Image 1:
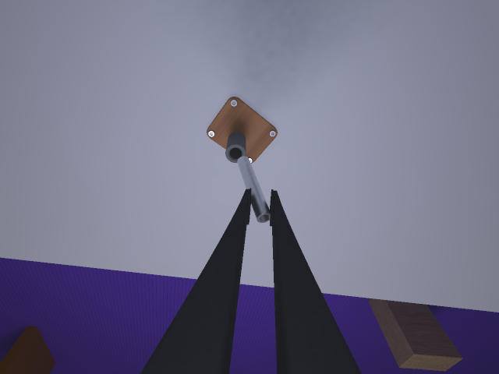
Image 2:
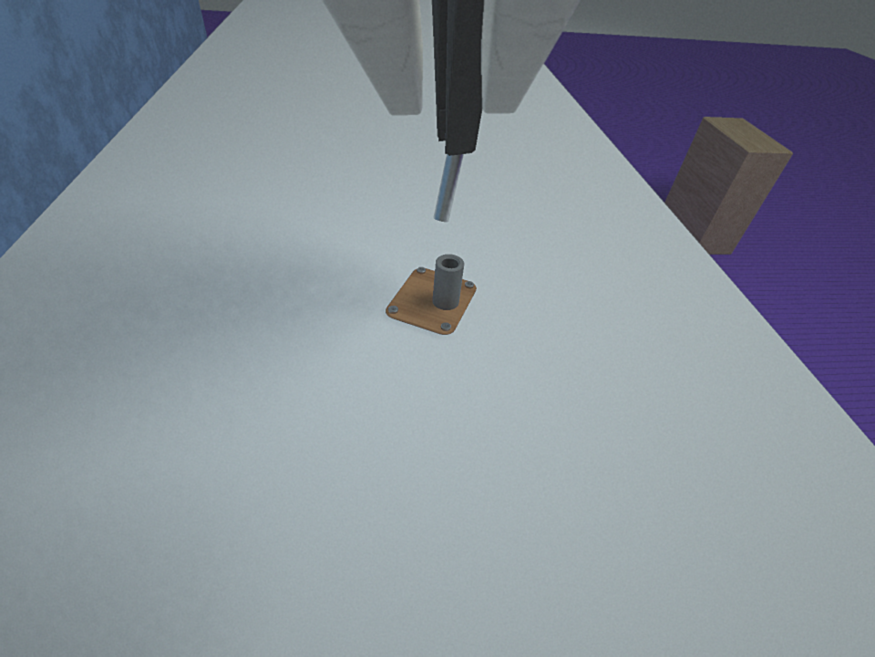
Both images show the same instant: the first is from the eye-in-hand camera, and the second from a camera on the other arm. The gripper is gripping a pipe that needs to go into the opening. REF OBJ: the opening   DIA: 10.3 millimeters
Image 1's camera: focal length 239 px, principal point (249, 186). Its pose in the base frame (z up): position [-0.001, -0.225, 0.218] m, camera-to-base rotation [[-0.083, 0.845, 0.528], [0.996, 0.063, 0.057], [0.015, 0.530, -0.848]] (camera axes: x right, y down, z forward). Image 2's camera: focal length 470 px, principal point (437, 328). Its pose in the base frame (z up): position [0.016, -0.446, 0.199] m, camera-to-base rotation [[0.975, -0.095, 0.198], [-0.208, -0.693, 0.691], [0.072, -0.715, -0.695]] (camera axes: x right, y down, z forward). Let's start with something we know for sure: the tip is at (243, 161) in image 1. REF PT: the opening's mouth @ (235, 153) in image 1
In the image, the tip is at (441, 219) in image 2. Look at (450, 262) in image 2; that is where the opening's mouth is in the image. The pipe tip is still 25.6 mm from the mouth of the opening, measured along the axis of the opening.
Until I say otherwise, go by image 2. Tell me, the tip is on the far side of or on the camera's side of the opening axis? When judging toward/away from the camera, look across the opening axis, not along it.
far side
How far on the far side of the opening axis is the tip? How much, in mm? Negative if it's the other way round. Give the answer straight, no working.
+4.1
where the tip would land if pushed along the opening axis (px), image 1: (243, 147)
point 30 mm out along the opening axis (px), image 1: (234, 170)
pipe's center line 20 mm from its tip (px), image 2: (448, 183)
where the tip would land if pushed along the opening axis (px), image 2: (437, 256)
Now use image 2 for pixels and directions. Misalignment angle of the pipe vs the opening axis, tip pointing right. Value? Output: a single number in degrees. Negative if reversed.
-7.0
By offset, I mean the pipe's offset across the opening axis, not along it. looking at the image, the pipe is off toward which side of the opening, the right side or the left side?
the left side
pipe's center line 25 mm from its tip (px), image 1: (251, 184)
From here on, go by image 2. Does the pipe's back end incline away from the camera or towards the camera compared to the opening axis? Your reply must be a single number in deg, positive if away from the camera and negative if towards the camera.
+17.2
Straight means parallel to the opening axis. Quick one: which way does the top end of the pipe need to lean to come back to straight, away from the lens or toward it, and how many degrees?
Toward the lens, 17.2°
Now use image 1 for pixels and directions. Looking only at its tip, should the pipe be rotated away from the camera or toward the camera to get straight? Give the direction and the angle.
Away from the camera, 12.0°
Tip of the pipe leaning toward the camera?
Yes
